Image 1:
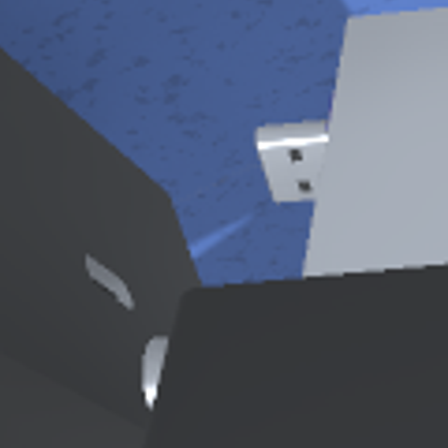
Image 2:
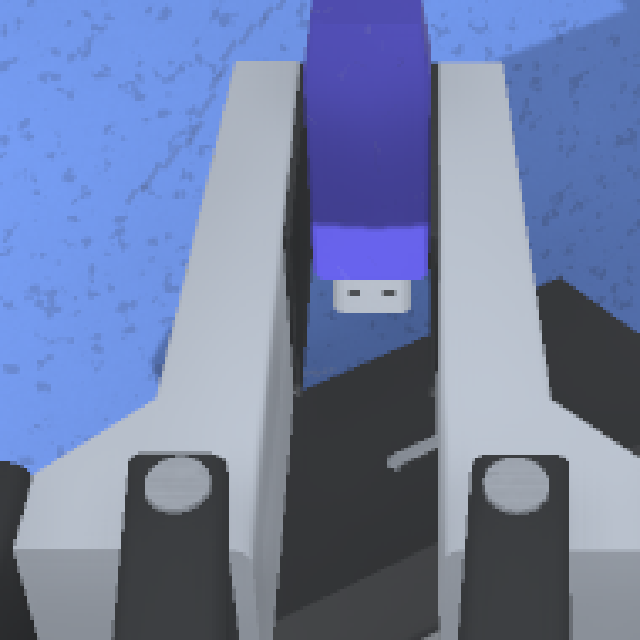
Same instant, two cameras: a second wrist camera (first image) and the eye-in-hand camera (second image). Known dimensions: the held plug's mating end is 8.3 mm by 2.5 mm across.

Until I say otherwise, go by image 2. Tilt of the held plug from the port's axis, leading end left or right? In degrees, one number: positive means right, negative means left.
-10

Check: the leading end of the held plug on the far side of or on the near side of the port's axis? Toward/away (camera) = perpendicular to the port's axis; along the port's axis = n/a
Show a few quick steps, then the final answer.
Image 2: leading end at (372, 306), port at (424, 449)
Image 1: leading end at (265, 165), port at (109, 282)
Let g be the gap along the axis, d the offset away from image 2's camera, and s the offset to the right in image 2
s ≈ -1.2 mm
In image 2 it looks 16.1 mm out along the axis: 0.83 g + 0.55 d = 16.1
In image 1 it looks -3.3 mm across the axis (down is positive): -0.73 d + 0.68 s = -3.3
Solving: g = 17.1 mm, d = 3.4 mm
So: Far side

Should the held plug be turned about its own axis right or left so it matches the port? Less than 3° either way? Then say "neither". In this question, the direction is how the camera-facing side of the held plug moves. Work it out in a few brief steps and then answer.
Across its leading end, its midline runs from (334, 306) to (410, 306)
Matched to the port, that would run from (337, 318) to (407, 294)
So it's rolled about 26° left
So: Right

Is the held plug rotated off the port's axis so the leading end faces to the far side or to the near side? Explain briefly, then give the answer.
If it were straight, the held plug would be seen about 62° from end-on
It's seen about 45° from end-on
Its tail end leans 62 - 45 = 17° to the near side, so its leading end points to the far side
So: Far side
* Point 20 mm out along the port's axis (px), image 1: (308, 185)
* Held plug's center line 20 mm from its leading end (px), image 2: (369, 163)
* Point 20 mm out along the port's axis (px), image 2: (381, 294)
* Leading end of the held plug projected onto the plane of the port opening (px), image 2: (409, 436)
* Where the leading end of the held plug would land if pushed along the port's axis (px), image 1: (96, 248)
